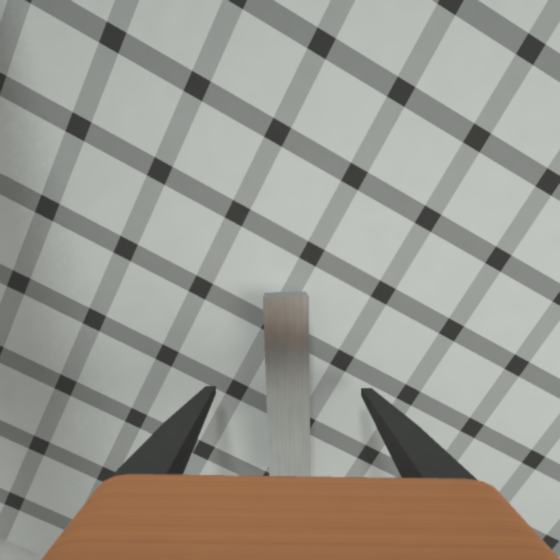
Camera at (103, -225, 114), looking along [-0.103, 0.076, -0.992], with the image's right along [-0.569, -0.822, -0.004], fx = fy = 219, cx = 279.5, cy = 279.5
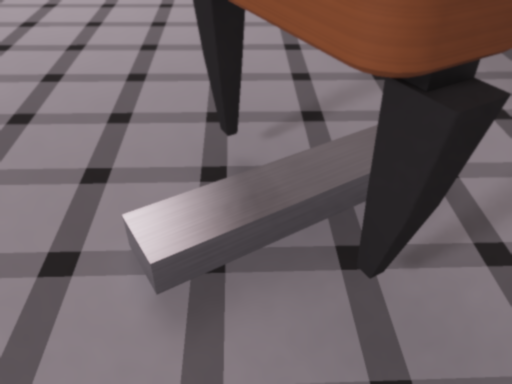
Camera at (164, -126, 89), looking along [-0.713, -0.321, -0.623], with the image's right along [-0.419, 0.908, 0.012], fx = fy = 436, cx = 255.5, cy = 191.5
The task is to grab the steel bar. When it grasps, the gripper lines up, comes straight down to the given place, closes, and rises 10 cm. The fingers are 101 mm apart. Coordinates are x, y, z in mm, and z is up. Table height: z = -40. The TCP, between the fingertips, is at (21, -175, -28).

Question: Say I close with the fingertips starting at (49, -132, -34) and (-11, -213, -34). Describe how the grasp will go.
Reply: It's held firmly, and lifts cleanly.
